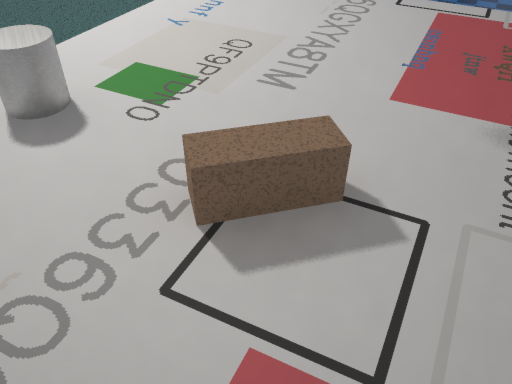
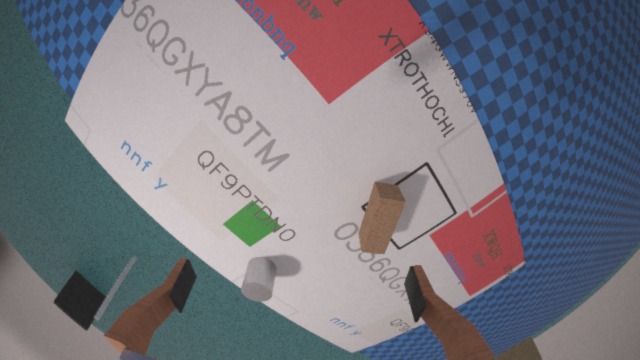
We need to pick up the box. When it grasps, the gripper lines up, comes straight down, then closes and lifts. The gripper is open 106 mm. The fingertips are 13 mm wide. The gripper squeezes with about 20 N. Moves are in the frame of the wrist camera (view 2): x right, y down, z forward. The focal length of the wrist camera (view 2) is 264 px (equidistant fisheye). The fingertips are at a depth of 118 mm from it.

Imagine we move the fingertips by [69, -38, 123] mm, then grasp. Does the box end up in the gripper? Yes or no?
Yes

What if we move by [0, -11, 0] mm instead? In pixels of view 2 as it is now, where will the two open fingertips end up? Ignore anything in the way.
[191, 246] and [408, 252]

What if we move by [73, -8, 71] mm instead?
[332, 229] and [462, 226]
